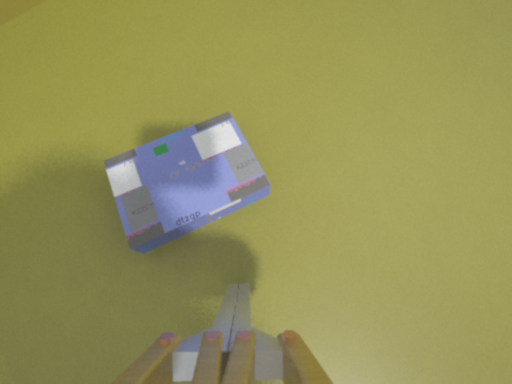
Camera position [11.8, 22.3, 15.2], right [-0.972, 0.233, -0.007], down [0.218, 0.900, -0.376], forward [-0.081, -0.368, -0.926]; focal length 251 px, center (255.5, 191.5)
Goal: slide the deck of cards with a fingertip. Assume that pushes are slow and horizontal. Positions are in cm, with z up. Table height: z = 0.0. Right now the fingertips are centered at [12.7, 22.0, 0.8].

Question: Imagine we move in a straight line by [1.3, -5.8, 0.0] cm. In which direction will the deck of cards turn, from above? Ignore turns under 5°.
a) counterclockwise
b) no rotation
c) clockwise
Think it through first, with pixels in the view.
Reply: The push goes from [239, 292] to [199, 198].
In the view, it goes mostly up.
The center of mass is at [188, 178].
The push's line passes through the center of mass.
Pushing up, through the center of mass, slides it with almost no turn.
Answer: b
